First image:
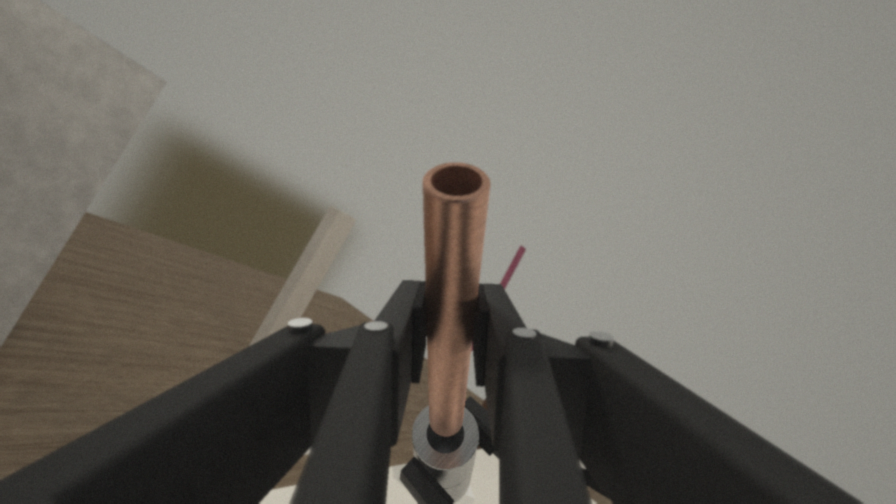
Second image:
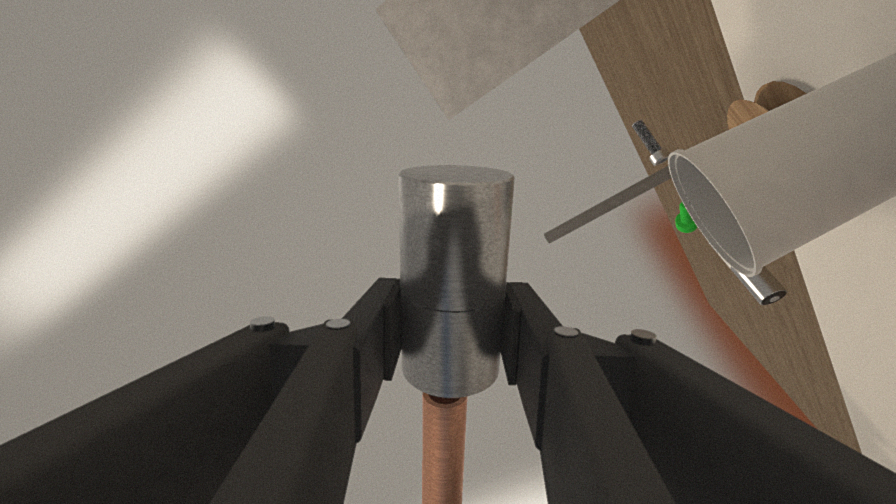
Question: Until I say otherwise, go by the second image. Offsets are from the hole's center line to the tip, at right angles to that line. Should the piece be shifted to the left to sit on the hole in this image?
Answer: No
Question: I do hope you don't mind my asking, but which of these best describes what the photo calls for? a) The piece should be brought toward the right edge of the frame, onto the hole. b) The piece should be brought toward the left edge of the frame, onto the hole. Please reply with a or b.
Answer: a
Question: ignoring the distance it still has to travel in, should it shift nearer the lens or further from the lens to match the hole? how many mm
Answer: nearer the lens, 1 mm
